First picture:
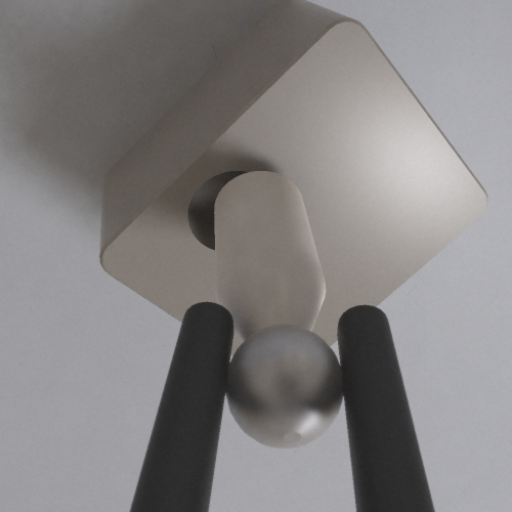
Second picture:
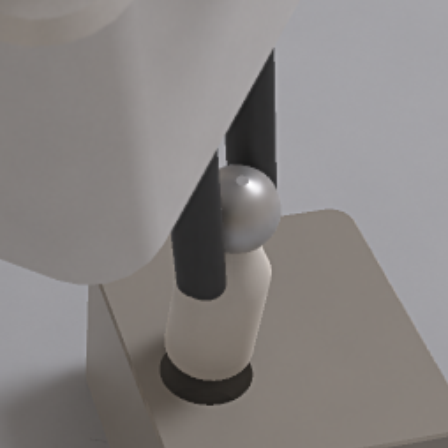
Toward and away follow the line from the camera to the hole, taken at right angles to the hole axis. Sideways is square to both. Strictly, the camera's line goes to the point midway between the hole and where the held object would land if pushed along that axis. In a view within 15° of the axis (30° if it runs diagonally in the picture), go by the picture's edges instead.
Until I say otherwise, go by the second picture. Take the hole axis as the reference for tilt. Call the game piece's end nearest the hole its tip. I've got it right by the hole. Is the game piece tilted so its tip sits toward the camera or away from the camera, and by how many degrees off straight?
Tip away from the camera, 10°

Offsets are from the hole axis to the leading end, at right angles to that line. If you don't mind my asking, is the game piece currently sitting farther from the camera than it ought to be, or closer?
farther

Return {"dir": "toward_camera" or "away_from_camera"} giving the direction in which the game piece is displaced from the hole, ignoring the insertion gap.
{"dir": "away_from_camera"}

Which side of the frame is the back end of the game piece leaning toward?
Right

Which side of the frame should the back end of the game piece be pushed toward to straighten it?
Left
